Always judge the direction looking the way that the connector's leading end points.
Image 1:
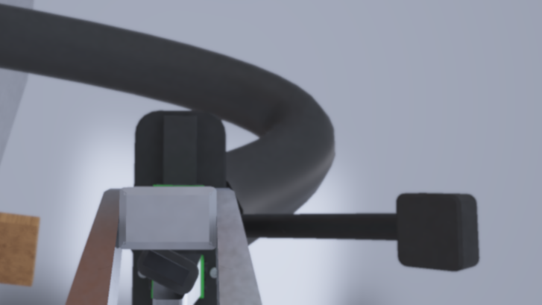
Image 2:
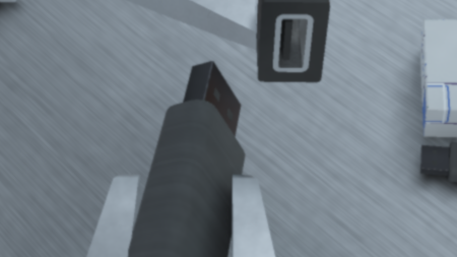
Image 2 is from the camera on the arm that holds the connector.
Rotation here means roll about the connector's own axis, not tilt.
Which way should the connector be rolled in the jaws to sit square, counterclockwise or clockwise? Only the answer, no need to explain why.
Clockwise
